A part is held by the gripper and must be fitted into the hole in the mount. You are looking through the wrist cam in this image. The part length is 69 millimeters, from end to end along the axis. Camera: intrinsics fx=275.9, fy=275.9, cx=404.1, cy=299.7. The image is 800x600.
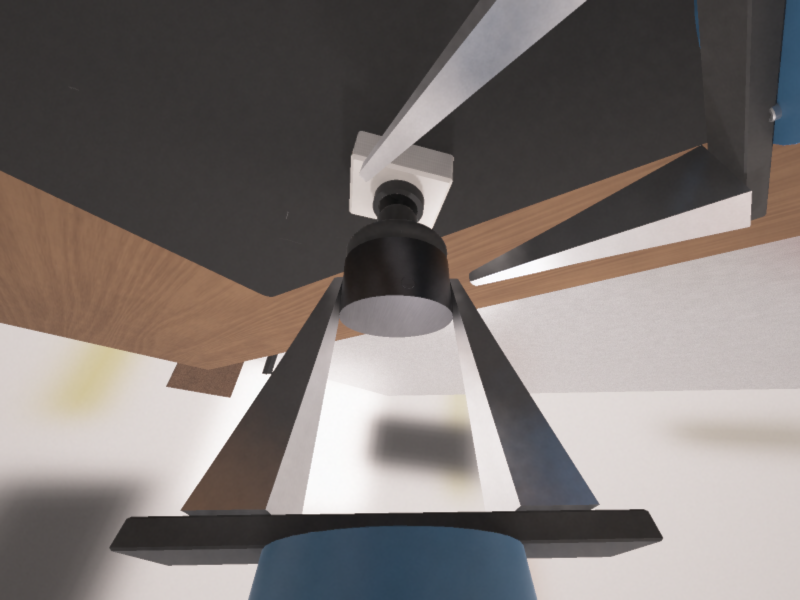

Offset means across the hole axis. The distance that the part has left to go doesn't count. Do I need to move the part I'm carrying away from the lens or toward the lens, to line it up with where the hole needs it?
I need to move it away from the lens.

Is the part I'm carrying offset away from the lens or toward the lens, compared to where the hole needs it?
It's offset toward the lens.

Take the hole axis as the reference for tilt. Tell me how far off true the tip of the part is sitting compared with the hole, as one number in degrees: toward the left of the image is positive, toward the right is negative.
7°

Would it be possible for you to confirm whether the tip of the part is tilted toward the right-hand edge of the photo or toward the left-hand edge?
It is tilted toward the left-hand edge.

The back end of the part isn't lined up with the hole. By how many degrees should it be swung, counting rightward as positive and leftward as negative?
-7°
